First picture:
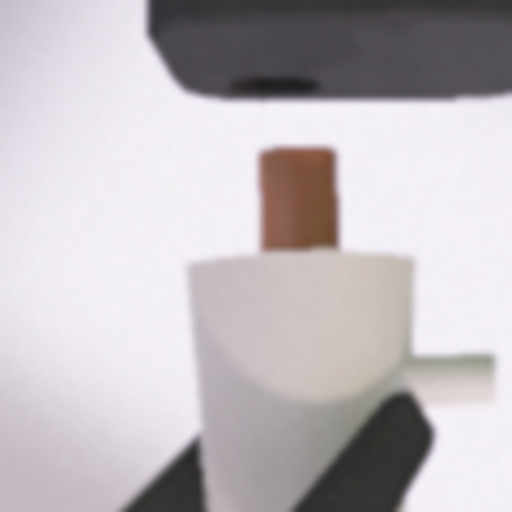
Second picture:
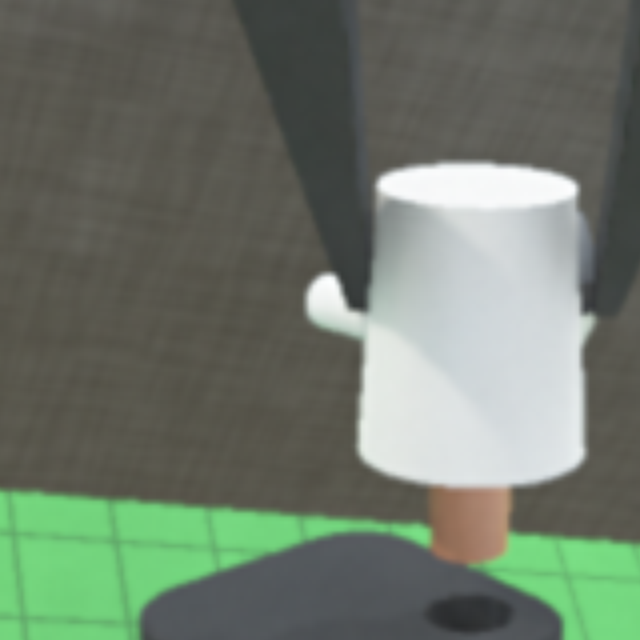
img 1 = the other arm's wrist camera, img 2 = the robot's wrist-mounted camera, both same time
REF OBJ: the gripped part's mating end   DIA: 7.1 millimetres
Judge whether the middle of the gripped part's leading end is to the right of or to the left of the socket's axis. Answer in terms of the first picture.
Right

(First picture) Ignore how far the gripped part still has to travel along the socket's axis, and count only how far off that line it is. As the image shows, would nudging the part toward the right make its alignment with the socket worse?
Yes
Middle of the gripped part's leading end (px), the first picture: x=297, y=150
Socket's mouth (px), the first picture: x=274, y=86
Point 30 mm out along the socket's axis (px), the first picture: x=274, y=437
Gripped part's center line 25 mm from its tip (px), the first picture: x=306, y=441
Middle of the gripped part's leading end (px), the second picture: x=468, y=549
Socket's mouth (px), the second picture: x=468, y=612
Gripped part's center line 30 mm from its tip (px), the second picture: x=476, y=220
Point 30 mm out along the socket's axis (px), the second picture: x=477, y=293
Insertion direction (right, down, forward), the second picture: [-0.03, 0.89, 0.45]
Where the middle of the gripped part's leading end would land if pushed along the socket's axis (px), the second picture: x=467, y=601
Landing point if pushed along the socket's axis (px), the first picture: x=297, y=90
